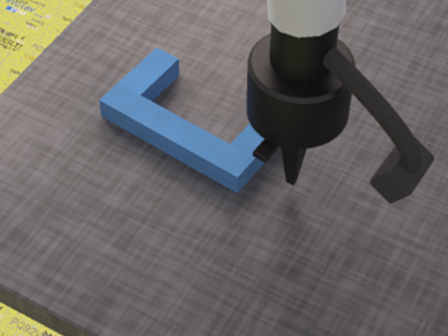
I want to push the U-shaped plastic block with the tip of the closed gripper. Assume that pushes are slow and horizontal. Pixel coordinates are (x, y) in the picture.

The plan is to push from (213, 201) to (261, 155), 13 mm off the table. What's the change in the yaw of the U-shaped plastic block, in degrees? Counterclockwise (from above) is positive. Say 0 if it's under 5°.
18
